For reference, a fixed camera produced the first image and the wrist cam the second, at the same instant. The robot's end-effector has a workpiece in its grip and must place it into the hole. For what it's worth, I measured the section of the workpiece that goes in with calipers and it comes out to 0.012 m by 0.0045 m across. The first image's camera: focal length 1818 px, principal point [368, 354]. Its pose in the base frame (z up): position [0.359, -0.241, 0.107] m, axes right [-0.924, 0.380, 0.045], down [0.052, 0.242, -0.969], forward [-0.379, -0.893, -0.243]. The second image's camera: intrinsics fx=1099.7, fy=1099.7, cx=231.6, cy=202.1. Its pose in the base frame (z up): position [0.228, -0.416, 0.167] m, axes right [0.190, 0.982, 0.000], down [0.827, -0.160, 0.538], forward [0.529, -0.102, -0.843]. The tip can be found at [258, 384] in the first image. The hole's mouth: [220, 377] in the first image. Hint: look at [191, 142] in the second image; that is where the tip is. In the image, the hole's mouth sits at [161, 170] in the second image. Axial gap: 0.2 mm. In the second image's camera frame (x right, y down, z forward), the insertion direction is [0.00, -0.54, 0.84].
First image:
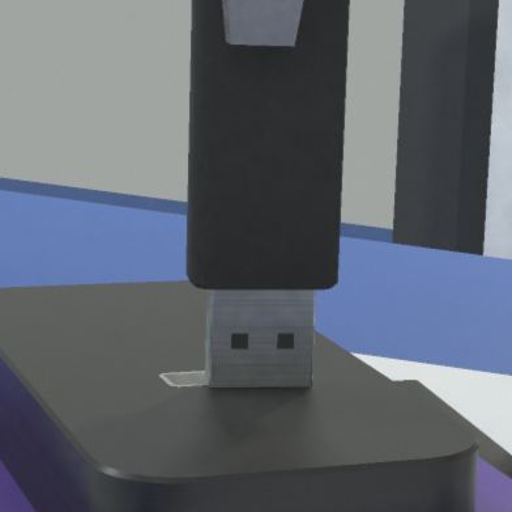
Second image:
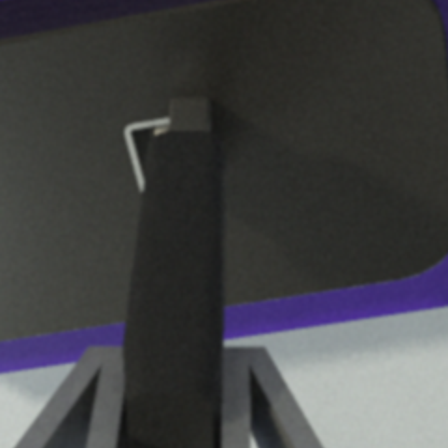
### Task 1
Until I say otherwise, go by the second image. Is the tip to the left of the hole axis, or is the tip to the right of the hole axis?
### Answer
right

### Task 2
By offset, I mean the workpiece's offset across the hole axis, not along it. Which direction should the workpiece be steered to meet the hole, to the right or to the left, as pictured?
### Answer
It should be steered to the left.

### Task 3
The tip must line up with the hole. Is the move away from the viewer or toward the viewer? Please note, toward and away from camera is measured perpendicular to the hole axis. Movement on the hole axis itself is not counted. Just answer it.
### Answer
away

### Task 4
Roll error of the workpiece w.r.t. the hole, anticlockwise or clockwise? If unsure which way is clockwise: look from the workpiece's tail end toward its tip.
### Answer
clockwise

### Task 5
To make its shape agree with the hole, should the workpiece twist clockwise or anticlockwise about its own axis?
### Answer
anticlockwise
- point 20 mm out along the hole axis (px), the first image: [224, 208]
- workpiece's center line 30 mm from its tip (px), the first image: [266, 125]
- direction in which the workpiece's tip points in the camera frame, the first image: [-0.05, 0.97, 0.24]
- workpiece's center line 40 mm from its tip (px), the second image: [177, 363]
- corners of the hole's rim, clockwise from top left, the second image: [129, 129], [170, 122], [192, 209], [153, 215]
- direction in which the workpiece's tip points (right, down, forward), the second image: [0.00, -0.54, 0.84]
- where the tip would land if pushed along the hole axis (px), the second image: [191, 141]
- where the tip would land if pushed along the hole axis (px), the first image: [258, 385]

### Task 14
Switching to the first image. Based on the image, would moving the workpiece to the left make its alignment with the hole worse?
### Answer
No

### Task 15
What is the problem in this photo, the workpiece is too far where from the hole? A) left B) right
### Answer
B
